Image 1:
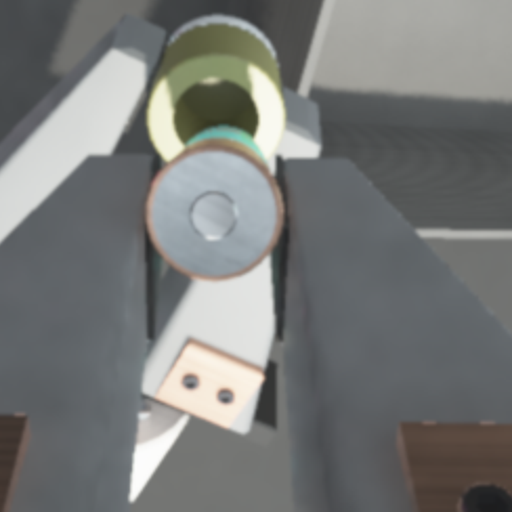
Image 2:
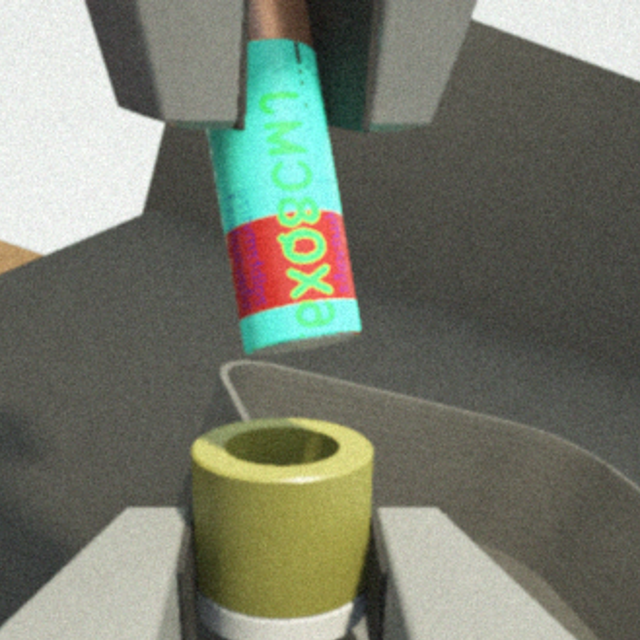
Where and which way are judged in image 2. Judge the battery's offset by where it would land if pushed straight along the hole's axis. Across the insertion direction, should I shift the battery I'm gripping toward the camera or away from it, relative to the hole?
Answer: I should shift it away from the camera.

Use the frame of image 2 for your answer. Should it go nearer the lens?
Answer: No

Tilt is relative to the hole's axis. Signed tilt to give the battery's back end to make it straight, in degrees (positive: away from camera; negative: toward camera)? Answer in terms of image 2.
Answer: -18°

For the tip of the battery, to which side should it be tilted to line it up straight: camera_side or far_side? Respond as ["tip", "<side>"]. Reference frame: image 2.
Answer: ["tip", "far_side"]

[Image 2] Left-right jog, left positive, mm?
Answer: 2.6 mm

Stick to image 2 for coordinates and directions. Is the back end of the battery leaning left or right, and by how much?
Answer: Left, 10°

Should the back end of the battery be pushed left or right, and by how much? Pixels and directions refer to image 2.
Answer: Right, 10°

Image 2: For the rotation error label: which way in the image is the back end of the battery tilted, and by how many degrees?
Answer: Left, 10°
